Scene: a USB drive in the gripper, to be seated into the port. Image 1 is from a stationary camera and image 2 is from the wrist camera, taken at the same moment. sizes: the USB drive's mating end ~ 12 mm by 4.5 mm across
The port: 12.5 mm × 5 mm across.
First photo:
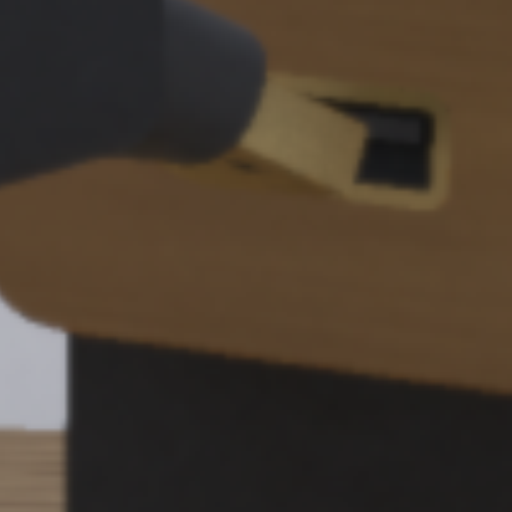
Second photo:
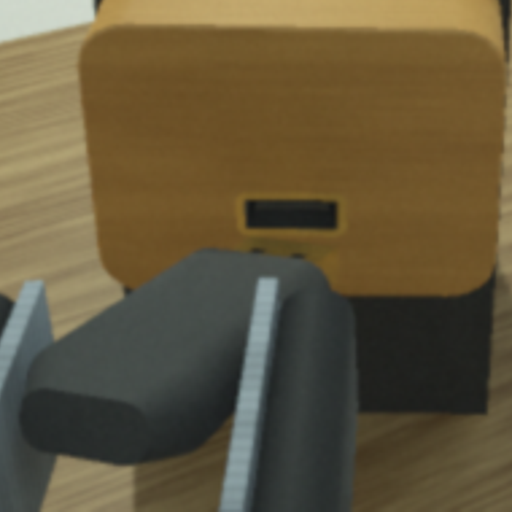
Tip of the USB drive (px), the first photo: [286, 157]
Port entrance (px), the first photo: [342, 140]
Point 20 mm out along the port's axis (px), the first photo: [172, 192]
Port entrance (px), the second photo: [291, 214]
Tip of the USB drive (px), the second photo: [293, 258]
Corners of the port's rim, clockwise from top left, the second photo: [243, 198], [338, 200], [338, 230], [245, 228]
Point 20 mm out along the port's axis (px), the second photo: [275, 328]
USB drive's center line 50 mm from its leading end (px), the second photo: [86, 424]
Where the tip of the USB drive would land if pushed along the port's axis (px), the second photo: [300, 211]
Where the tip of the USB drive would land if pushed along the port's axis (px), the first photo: [358, 135]

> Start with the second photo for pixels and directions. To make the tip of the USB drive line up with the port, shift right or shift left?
Left

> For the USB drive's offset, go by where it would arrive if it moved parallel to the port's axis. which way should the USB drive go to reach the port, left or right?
left

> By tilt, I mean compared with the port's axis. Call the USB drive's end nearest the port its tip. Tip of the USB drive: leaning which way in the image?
Right

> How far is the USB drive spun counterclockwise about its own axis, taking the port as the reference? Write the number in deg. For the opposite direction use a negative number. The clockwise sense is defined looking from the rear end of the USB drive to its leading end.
2

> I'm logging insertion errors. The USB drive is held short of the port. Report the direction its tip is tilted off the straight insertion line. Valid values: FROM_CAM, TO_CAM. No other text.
FROM_CAM

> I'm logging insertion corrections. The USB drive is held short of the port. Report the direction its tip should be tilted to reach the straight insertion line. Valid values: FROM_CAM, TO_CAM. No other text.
TO_CAM
